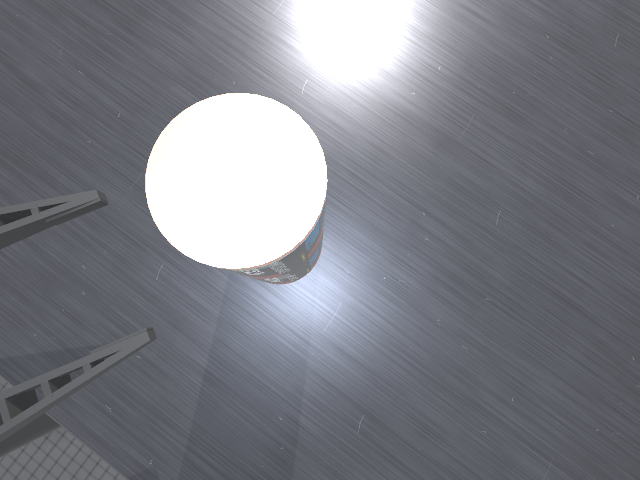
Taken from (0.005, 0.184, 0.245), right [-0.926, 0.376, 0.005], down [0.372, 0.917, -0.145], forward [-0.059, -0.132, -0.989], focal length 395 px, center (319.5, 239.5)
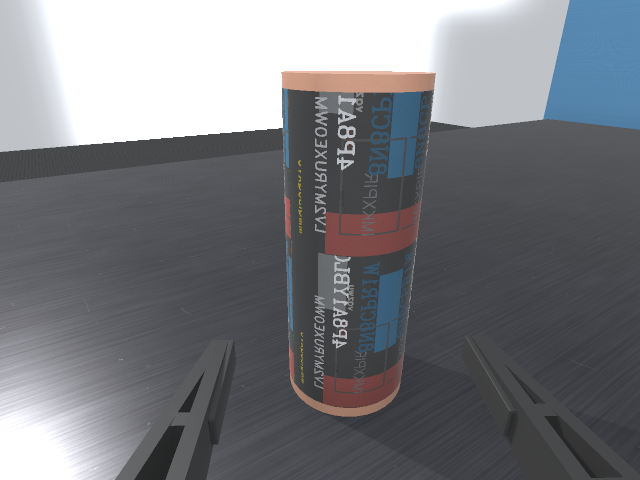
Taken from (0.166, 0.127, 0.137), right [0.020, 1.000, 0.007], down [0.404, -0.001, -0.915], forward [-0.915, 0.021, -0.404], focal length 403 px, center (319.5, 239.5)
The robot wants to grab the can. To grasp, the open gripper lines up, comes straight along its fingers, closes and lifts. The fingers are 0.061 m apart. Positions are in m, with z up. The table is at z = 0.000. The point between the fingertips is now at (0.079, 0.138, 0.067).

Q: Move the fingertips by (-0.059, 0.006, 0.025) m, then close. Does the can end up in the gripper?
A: Yes.

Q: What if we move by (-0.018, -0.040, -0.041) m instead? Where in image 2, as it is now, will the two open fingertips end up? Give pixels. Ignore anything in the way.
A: (138, 413) and (315, 409)

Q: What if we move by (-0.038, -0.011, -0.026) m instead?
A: (228, 340) and (389, 337)

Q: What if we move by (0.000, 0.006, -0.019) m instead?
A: (260, 404) and (472, 399)

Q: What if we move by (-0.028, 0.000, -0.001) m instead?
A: (250, 296) and (433, 293)

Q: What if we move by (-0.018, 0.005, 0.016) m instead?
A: (258, 265) and (465, 263)

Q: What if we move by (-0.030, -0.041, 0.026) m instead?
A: (109, 219) and (309, 217)

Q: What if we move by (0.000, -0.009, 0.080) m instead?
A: (152, 2) and (478, 6)
